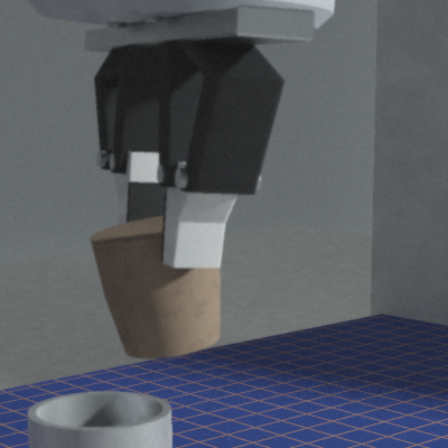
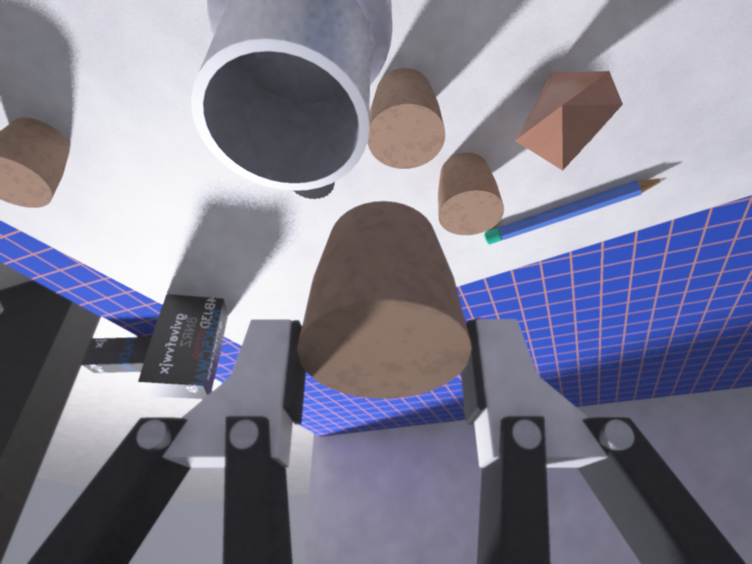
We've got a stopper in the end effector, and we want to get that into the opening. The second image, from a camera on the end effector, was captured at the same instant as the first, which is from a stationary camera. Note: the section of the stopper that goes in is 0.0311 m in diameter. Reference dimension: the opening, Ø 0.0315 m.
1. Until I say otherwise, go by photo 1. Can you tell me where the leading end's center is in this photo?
x=172, y=343
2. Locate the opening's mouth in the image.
x=99, y=409
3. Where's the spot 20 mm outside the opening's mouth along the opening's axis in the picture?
x=96, y=330
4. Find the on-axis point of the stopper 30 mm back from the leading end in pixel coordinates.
x=153, y=234
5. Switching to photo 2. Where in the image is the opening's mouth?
x=282, y=126
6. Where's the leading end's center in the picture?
x=382, y=244
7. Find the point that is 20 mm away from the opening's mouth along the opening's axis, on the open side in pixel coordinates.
x=269, y=196
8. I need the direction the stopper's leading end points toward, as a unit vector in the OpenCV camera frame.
[0.00, -0.72, 0.69]
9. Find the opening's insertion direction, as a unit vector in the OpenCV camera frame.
[0.00, -0.82, 0.57]
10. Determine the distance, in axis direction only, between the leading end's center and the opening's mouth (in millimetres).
10.4 mm
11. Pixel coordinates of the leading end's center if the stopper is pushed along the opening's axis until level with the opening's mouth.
x=382, y=212
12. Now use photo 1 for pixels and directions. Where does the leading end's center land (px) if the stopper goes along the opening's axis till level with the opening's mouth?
x=173, y=381
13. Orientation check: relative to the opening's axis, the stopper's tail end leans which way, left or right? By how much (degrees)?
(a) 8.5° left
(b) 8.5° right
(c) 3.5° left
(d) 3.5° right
a
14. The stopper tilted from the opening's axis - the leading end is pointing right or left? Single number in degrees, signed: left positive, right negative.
-8.5
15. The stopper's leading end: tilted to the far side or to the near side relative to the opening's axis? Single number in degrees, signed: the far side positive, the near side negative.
2.4
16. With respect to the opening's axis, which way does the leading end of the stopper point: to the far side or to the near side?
Far side
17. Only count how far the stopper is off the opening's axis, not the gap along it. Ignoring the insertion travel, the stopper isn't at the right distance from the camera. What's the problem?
It's too far from the camera.
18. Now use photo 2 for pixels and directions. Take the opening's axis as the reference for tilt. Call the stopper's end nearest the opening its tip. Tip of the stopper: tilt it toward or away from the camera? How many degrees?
Toward, 8.7°
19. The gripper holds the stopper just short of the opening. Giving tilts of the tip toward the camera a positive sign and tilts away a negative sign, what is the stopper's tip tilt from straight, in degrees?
-8.7°
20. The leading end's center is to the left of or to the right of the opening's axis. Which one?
Right
